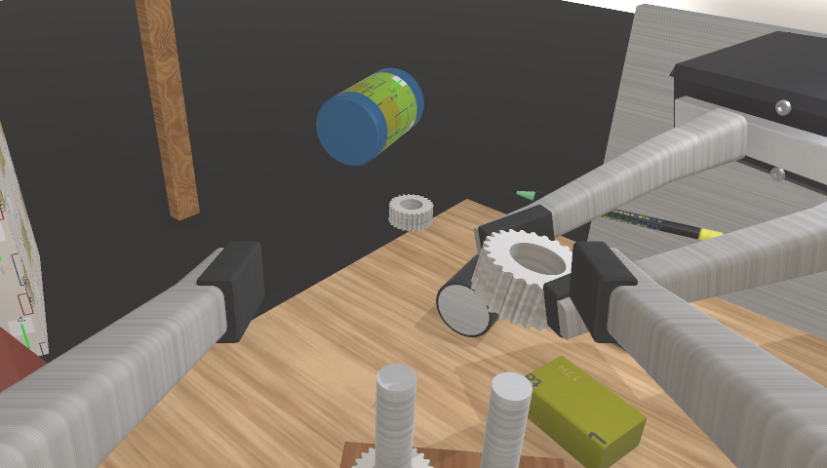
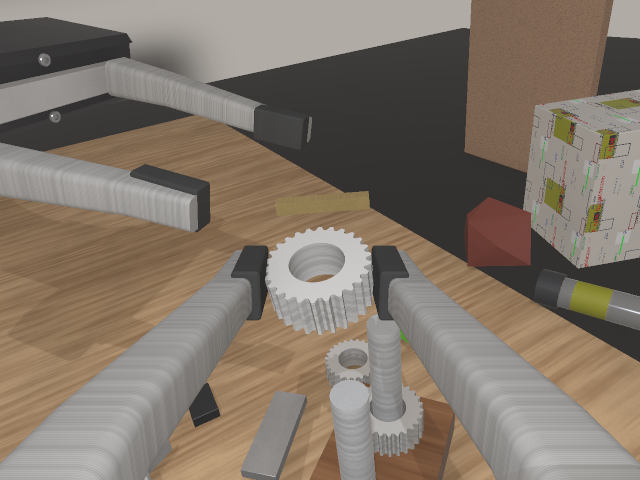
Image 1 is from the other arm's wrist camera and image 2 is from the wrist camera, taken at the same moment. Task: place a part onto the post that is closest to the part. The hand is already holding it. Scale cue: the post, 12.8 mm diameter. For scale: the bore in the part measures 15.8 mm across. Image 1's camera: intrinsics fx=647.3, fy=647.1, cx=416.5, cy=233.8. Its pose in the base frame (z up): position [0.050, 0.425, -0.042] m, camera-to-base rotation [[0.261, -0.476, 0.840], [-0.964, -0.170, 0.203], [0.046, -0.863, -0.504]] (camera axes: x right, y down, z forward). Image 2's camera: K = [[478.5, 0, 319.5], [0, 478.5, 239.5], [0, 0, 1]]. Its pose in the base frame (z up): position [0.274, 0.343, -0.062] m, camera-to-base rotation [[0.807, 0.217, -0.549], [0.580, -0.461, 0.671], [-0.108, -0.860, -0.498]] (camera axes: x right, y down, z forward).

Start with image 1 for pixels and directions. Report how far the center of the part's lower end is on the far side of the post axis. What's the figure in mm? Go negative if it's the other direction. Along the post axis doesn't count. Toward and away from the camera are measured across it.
-5.9

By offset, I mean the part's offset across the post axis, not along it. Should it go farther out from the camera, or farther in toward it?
Farther out from the camera, 5.9 mm.
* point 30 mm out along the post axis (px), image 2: (341, 323)
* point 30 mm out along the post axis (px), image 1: (524, 309)
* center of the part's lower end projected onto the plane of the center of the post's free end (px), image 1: (507, 398)
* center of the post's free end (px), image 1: (512, 386)
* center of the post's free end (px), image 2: (349, 394)

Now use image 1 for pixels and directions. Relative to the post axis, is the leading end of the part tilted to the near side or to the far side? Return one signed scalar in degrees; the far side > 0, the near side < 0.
-3.7

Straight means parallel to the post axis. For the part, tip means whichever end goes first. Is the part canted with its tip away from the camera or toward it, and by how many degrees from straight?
Tip toward the camera, 3.7°
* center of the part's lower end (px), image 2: (323, 293)
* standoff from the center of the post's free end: 38.4 mm
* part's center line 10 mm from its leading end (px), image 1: (534, 267)
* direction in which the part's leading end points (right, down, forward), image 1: [-0.23, 0.85, 0.47]
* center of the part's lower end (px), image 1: (523, 296)
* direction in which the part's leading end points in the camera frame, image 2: [0.15, 0.75, 0.64]
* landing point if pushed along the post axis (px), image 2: (335, 386)
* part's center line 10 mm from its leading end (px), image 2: (318, 269)

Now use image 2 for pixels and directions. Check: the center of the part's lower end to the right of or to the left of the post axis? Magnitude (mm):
left, 4.1 mm

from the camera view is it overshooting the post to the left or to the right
to the left
